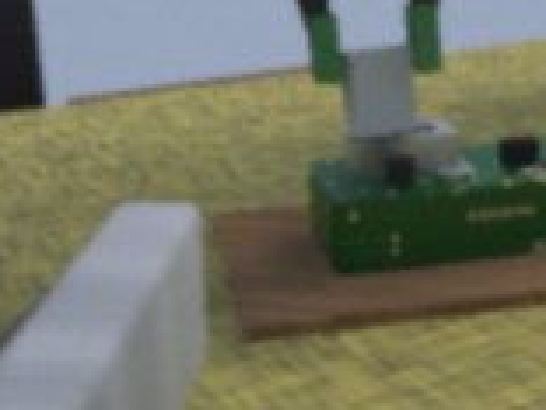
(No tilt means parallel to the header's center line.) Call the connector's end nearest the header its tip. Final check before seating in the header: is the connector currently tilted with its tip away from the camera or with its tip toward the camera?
It is tilted with its tip 5° toward the camera.
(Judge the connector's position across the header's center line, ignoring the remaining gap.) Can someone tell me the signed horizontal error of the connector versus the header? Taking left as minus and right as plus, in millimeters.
-4.0 mm
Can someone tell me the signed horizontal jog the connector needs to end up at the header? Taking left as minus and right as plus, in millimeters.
+4.0 mm
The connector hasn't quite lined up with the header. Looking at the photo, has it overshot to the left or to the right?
It has overshot to the left.
